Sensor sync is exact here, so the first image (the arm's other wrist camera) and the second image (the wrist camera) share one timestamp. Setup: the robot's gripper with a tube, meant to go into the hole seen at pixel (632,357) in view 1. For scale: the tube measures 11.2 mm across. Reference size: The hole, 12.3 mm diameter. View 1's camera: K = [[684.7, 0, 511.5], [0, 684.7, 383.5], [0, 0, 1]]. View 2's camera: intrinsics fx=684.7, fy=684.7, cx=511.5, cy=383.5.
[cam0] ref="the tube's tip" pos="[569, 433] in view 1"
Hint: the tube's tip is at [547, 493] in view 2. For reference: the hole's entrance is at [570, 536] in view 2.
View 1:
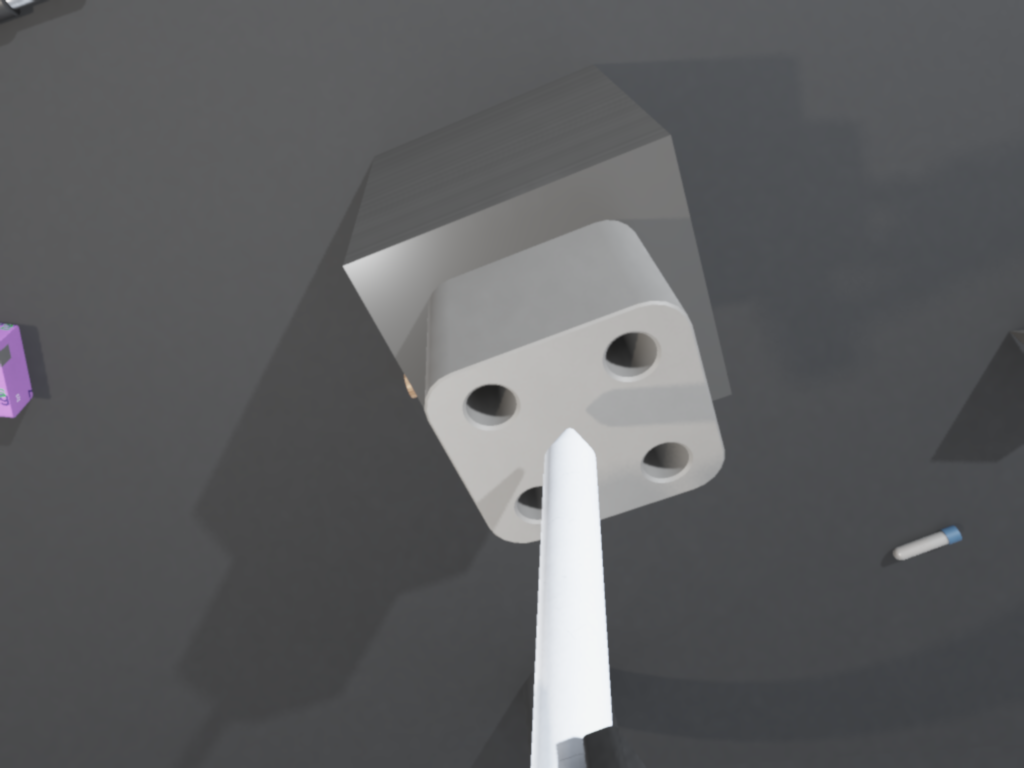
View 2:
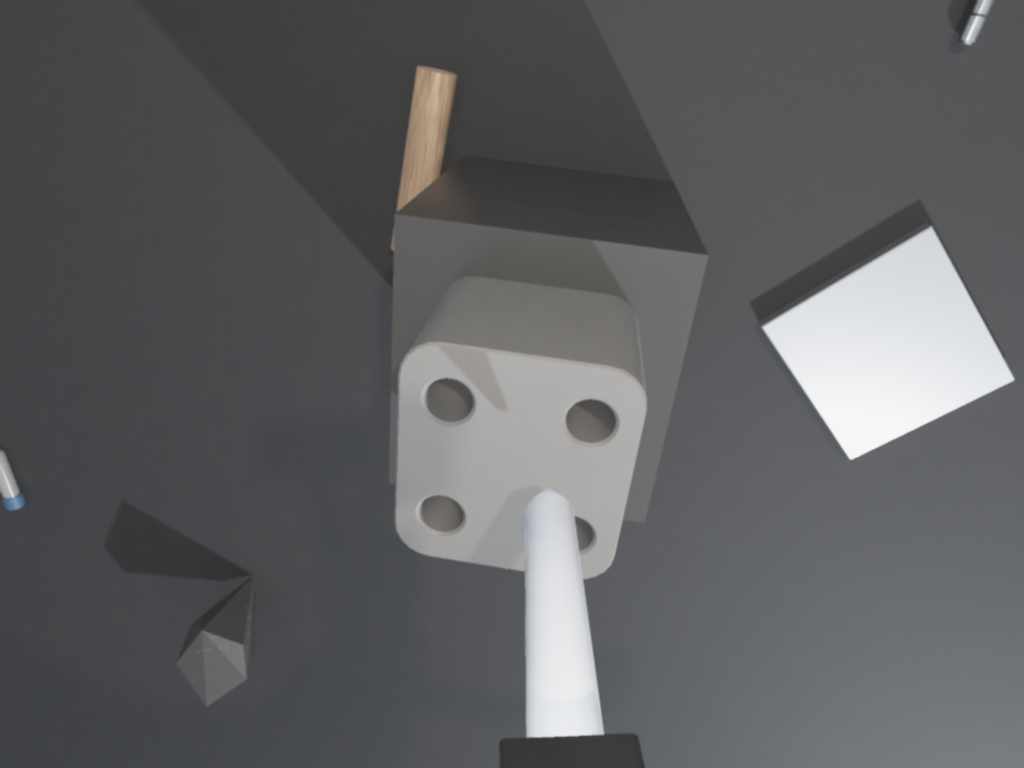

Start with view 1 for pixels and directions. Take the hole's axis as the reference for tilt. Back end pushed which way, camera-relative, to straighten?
Away from the camera.

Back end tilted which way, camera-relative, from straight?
Toward the camera.

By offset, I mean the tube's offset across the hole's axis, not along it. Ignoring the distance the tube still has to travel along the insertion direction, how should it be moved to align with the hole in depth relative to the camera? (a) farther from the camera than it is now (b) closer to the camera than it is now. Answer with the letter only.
b

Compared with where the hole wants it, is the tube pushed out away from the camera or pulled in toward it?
Pushed out

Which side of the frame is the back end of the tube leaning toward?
Left

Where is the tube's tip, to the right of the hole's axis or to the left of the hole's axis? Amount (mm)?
left, 19.3 mm

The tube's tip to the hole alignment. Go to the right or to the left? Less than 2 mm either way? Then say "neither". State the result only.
right
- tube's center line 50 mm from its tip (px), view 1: [571, 605]
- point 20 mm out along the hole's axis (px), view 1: [654, 407]
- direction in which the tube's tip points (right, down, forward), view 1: [0.07, -0.52, 0.85]
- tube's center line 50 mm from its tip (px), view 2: [557, 635]
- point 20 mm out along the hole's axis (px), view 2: [566, 589]
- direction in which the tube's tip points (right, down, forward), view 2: [0.01, -0.34, 0.94]
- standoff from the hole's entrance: 9.3 mm
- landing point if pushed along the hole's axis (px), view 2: [550, 471]
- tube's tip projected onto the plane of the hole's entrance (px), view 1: [563, 410]

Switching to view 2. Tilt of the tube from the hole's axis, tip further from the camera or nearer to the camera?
further

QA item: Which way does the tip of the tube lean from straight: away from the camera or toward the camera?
The tip leans 7° away from the camera.

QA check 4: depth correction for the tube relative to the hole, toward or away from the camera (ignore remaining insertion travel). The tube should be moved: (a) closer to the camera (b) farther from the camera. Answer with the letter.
b

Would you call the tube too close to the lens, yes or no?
Yes

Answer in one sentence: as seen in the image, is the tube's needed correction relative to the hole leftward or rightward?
Its needed correction is rightward.

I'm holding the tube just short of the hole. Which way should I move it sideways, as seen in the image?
Right.
